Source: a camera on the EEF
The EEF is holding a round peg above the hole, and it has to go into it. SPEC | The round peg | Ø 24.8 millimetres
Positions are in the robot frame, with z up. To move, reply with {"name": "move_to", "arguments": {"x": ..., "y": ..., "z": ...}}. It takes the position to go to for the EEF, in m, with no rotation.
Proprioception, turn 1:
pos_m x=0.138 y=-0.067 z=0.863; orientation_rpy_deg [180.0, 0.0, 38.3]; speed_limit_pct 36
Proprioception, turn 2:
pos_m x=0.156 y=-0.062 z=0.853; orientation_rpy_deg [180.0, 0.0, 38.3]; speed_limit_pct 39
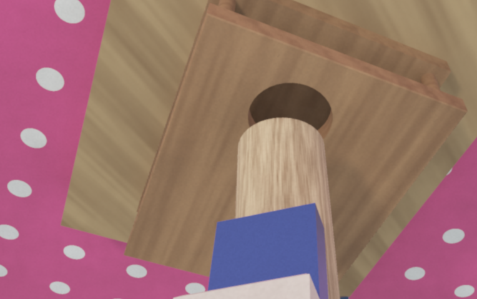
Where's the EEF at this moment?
x=0.156 y=-0.062 z=0.853
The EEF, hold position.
{"name": "move_to", "arguments": {"x": 0.156, "y": -0.062, "z": 0.853}}
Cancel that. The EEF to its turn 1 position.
{"name": "move_to", "arguments": {"x": 0.138, "y": -0.067, "z": 0.863}}
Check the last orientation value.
[180.0, 0.0, 38.3]
